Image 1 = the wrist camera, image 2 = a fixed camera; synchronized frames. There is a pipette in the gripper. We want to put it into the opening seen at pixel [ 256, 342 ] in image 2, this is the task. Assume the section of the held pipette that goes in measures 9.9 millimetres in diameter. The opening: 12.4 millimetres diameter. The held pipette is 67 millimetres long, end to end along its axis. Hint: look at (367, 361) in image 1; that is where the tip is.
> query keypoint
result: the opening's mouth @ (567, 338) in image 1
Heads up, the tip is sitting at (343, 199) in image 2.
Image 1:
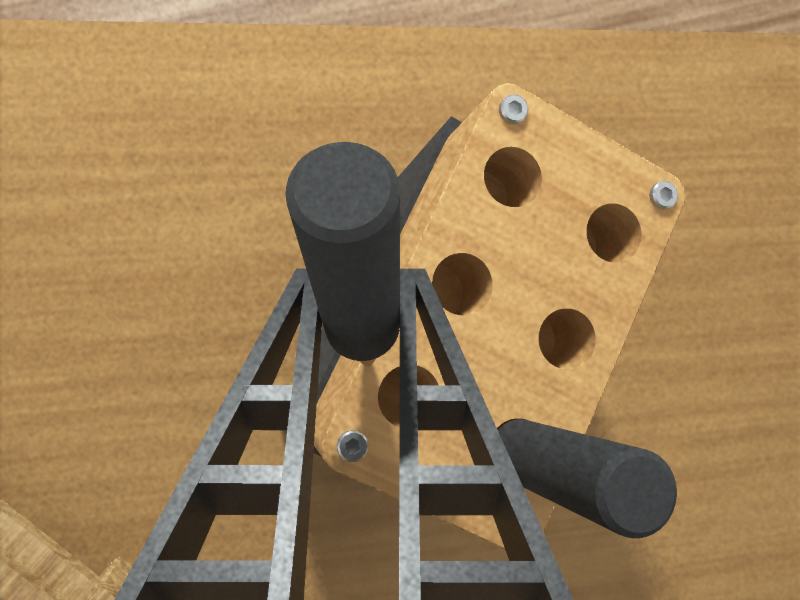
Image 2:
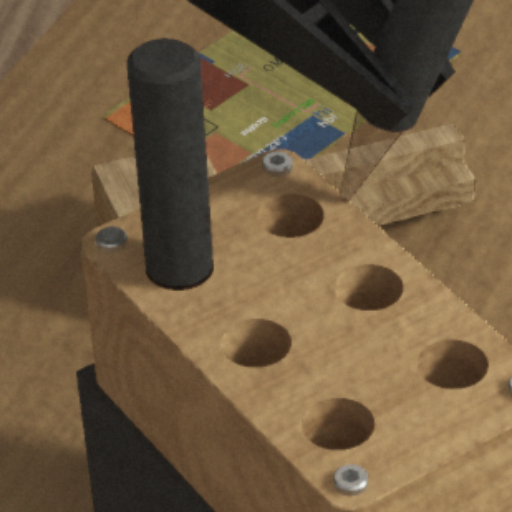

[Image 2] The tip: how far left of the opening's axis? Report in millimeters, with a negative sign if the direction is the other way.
-16.4
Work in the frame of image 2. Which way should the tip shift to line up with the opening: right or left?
left
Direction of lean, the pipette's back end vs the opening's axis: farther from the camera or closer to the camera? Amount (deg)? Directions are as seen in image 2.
farther, 2°
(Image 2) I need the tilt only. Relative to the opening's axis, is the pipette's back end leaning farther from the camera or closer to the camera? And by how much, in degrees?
farther, 2°
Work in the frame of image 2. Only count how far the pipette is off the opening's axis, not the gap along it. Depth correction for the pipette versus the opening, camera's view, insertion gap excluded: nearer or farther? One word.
nearer
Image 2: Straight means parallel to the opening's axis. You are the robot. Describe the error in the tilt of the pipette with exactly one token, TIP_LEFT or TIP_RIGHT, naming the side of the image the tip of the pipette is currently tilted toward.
TIP_LEFT
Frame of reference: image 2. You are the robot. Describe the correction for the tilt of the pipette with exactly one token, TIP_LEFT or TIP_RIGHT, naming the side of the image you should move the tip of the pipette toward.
TIP_RIGHT
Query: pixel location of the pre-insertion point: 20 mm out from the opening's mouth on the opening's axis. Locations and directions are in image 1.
(615, 337)
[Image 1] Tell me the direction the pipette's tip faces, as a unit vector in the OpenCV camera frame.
[0.00, 0.35, 0.94]
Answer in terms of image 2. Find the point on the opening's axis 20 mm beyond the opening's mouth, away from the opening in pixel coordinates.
(252, 257)
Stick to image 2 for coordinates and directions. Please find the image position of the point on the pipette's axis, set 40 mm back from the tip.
(421, 28)
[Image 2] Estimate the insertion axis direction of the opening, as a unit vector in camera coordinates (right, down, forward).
[-0.01, 0.69, 0.72]
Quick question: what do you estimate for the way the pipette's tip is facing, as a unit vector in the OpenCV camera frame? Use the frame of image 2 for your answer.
[-0.35, 0.67, 0.65]
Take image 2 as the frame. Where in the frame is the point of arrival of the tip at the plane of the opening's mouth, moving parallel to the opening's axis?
(343, 201)
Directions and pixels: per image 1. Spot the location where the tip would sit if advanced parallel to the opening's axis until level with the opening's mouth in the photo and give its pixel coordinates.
(367, 361)
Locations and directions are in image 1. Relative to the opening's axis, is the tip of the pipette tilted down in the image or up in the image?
down
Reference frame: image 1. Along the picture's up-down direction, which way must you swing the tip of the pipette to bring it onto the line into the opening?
Upward
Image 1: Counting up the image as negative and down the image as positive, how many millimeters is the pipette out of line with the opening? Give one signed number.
+4.4 mm
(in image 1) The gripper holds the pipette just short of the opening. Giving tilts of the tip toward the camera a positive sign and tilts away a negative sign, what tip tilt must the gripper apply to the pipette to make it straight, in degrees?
+12°
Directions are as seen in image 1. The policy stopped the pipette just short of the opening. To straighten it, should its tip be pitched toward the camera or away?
Its tip should be pitched toward the camera.
